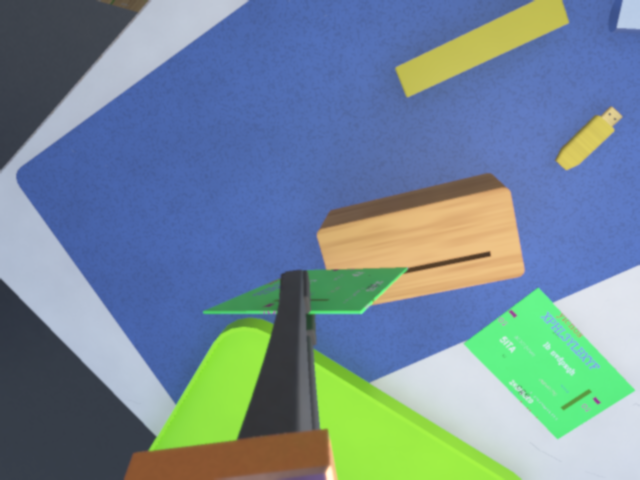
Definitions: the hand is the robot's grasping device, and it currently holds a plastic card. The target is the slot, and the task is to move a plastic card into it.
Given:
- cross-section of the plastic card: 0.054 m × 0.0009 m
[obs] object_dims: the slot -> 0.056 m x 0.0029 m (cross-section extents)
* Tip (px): (351,269)
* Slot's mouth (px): (432,265)
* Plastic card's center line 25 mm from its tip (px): (335,278)
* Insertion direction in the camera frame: [0.15, -0.29, 0.95]
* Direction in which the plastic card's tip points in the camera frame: [0.33, -0.10, 0.94]
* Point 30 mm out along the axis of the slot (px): (436,288)
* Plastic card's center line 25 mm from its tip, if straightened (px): (345,289)
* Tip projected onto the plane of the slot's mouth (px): (353,259)
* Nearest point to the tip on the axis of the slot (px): (434,276)
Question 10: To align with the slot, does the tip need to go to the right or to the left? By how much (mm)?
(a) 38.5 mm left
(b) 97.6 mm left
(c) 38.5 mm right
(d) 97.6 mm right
c
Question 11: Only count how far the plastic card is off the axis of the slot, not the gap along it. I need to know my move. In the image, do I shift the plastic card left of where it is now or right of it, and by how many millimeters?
Right of it, 38.5 mm
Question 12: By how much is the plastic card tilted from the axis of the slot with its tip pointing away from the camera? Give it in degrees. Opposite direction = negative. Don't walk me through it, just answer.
10.3
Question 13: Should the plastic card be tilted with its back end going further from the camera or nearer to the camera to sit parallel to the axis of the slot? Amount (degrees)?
10.3° further
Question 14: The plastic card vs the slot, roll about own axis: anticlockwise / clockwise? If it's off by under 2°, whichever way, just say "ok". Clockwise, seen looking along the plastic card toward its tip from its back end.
Clockwise
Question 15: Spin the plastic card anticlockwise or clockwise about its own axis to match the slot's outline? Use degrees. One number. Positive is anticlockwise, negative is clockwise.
8.1
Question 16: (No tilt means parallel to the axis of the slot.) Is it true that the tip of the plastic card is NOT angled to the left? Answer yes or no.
yes
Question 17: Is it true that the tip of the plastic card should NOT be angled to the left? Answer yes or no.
no
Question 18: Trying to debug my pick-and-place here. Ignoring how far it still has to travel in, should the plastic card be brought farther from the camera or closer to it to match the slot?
Farther
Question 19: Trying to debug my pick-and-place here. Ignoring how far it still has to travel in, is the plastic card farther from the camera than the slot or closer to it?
Closer
